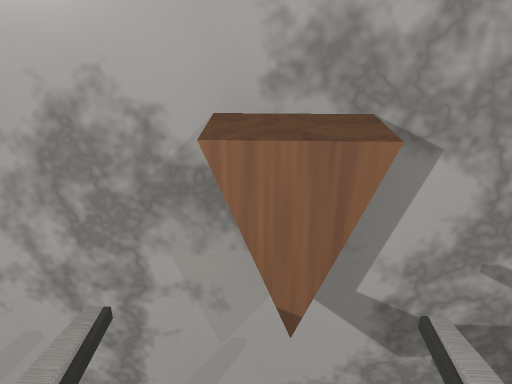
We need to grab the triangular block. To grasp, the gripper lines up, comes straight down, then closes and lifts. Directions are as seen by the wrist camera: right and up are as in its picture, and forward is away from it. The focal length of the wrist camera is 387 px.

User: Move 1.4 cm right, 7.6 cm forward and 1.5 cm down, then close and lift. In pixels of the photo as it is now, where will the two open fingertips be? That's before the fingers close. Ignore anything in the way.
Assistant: (193, 295) and (383, 300)

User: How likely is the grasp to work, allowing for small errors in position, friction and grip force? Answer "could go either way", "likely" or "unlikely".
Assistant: could go either way
